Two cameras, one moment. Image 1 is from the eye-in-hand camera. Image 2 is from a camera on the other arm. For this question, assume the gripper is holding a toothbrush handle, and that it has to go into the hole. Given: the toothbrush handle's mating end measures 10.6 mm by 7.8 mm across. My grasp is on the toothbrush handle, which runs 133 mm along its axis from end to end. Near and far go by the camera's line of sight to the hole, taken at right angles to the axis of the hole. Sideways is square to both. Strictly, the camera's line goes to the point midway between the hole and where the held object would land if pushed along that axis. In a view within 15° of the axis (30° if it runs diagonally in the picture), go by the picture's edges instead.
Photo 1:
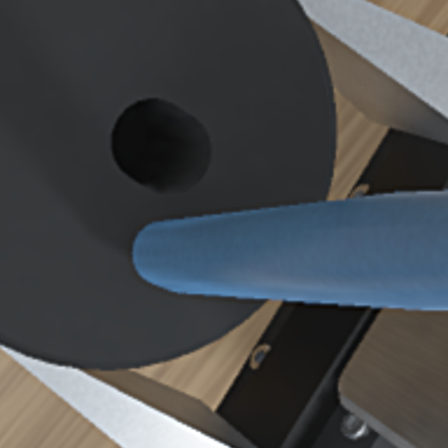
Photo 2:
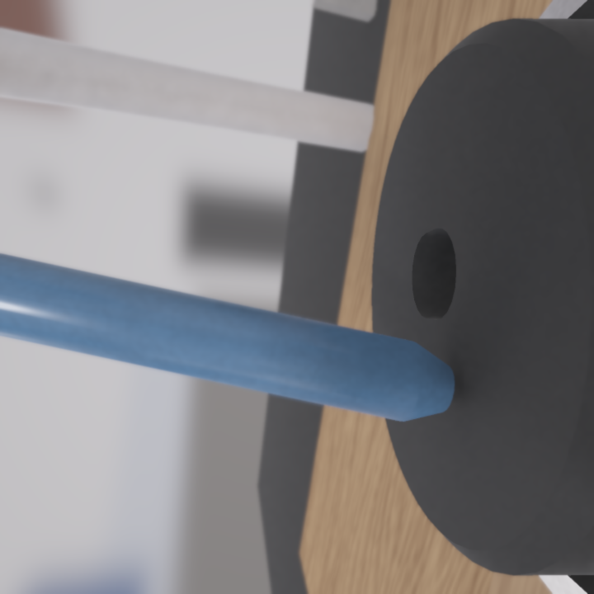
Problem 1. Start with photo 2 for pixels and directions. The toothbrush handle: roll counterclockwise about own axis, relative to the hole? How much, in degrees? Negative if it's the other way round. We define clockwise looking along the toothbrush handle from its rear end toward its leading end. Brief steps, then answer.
Across its leading end, its midline runs from [435, 410] to [442, 364]
Matched to the hole, that would run from [434, 409] to [444, 364]
So it's rolled about 9° counterclockwise
So: 9
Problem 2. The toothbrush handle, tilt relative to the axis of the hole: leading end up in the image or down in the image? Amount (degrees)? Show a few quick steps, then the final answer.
Leading end at [439, 387]
30 mm back along its center line: [150, 325]
If it were straight, that would be at [143, 388]
The difference has a component of 63.0 px up in the image
At about 10.0 px/mm, that's 63.0 / 10.0 = 6.3 mm
Its rear end leans asin(6.3 / 30) = 12° that way, so its leading end points down in the image
So: 12 degrees down
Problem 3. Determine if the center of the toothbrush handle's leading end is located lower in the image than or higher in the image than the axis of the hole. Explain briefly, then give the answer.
Leading end at [439, 387], hole at [430, 274]
Gap along the axis ≈ 1.8 mm
Pushed straight in, it lands at [456, 387]
Its miss has a component of 111.6 px down in the image
Scale that way ≈ 8.98 px/mm
Offset = 111.6 / 8.98 = 12.4 mm
So: lower
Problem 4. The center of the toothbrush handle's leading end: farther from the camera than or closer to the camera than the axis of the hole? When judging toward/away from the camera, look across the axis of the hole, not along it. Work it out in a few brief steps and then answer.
Photo 2: leading end at [439, 387], hole at [430, 274]
Photo 1: leading end at [161, 257], hole at [161, 147]
Let g be the gap along the axis, d the offset away from photo 2's camera, and s the offset downward in photo 2
s ≈ 12.4 mm
In photo 2 it looks -1.1 mm out along the axis: 0.93 g + 0.36 d - 0.05 s = -1.1
In photo 1 it looks 3.9 mm out along the axis: 0.26 g - 0.95 d - 0.17 s = 3.9
Solving: g = 1.7 mm, d = -5.8 mm
So: closer
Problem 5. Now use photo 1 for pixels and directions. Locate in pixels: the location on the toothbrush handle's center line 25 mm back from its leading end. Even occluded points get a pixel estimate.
[246, 255]
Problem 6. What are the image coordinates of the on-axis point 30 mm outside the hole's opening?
[239, 169]
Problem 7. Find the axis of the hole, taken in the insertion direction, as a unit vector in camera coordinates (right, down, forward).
[-0.18, -0.20, 0.96]
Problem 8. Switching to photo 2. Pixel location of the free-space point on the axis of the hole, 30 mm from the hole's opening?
[182, 274]
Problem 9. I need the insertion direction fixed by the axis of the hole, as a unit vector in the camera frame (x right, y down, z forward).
[1.00, 0.00, 0.01]
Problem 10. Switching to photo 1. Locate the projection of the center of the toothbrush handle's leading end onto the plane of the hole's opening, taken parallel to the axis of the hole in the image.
[157, 255]
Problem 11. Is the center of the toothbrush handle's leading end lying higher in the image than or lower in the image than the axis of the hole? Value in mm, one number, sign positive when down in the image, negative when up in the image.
12.4
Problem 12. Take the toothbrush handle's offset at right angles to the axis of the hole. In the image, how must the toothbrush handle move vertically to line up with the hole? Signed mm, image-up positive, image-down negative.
+12.4 mm
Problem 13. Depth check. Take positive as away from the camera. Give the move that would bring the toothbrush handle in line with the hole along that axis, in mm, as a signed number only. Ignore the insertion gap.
-5.9
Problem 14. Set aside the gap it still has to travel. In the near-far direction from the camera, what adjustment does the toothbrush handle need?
Move it nearer the camera.
